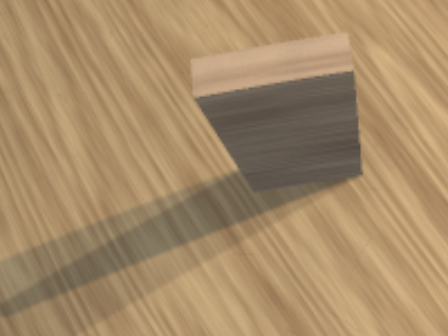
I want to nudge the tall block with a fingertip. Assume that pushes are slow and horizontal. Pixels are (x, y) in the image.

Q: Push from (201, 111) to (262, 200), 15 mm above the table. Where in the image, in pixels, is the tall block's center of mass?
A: (291, 126)

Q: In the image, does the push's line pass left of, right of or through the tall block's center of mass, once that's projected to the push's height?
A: Left of it

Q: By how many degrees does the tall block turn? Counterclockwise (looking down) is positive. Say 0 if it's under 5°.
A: 35
